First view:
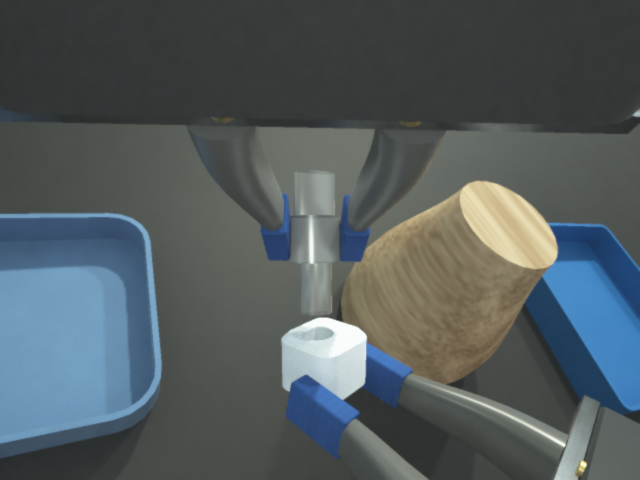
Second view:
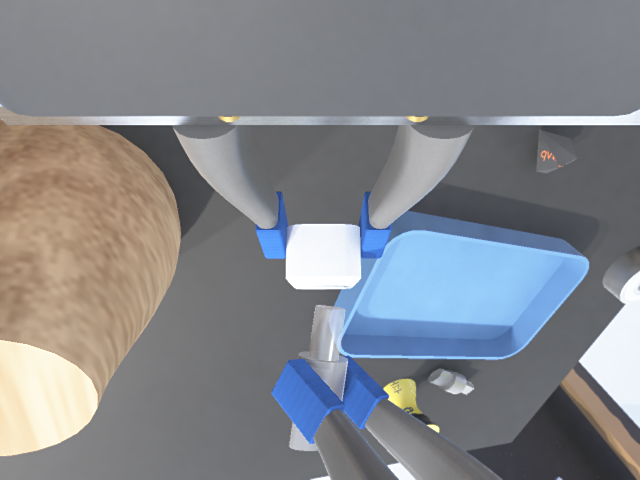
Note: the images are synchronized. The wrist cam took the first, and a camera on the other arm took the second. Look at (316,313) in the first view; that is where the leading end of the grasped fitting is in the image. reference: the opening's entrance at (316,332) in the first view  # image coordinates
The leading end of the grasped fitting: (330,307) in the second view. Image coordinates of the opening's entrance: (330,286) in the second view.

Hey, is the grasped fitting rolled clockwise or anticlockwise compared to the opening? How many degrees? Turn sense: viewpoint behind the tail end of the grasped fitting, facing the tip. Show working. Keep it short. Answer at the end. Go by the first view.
Across its tip, its midline runs from (303,314) to (329,311)
Matched to the opening, that would run from (306,315) to (325,311)
So it's rolled about 21° clockwise
Answer: clockwise, 21°
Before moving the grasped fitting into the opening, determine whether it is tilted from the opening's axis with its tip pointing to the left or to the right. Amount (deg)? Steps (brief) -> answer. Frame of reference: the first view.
Tip at (316,313)
50 mm back along its center line: (314,174)
If it were straight, that would be at (316,171)
The difference has a component of 2.4 px to the left
At about 2.88 px/mm, that's 2.4 / 2.88 = 0.8 mm
Its tail end leans asin(0.8 / 50) = 1° that way, so its tip points to the right
Answer: right, 1°
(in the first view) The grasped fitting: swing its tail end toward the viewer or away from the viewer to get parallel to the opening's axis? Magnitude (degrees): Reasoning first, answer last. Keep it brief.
If it were straight, the grasped fitting would be seen about 69° from end-on
It's seen about 81° from end-on
Its tail end leans 81 - 69 = 12° away from the viewer, so its tip points toward the viewer
Answer: toward, 12°
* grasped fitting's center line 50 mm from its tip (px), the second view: (310,444)
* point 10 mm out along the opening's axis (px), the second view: (330,314)
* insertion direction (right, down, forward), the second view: [0.00, -0.98, 0.19]
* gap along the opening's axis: 7.5 mm
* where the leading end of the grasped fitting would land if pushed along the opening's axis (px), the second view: (330,286)
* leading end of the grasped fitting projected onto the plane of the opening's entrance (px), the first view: (316,332)
